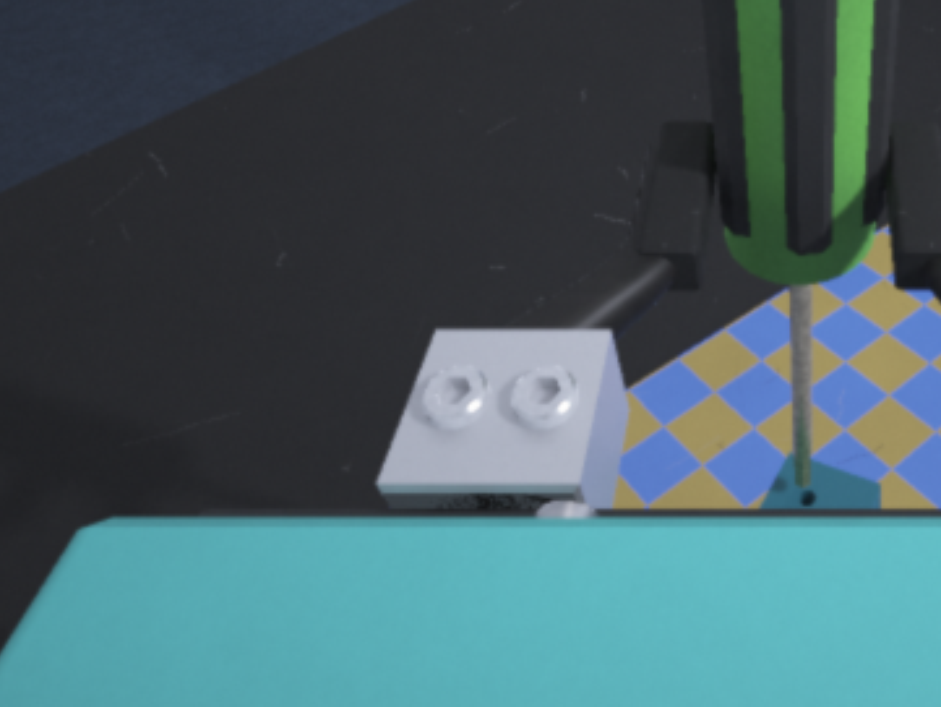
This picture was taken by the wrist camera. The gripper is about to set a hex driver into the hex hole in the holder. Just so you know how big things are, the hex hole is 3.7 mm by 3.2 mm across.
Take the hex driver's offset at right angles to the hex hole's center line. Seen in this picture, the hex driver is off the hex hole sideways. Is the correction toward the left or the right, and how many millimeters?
Toward the right, 0.7 mm
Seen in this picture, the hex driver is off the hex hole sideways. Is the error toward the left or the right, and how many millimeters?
Toward the left, 0.7 mm
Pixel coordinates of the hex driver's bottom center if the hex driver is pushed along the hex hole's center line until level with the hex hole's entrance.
(803, 492)
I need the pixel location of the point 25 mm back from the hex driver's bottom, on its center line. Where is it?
(801, 404)
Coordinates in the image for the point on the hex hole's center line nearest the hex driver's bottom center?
(806, 486)
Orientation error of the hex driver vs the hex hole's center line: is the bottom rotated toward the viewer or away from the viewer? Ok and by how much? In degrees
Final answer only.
7.1 degrees away
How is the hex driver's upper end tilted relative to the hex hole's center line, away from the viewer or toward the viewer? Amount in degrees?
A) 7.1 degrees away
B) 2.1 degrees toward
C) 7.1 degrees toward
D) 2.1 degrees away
C
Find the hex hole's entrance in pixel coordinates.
(807, 498)
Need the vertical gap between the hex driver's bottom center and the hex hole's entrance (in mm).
3.6
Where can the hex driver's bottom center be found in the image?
(802, 480)
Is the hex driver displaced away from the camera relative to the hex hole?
Yes
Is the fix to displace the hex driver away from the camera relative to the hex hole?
No
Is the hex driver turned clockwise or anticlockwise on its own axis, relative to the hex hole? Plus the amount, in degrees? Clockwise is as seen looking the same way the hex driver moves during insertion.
Can't tell exactly from this view: probably between 14.0 degrees anticlockwise and 53.0 degrees anticlockwise. I'd look again from closer, or from another side.
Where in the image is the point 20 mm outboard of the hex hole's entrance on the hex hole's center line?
(804, 428)
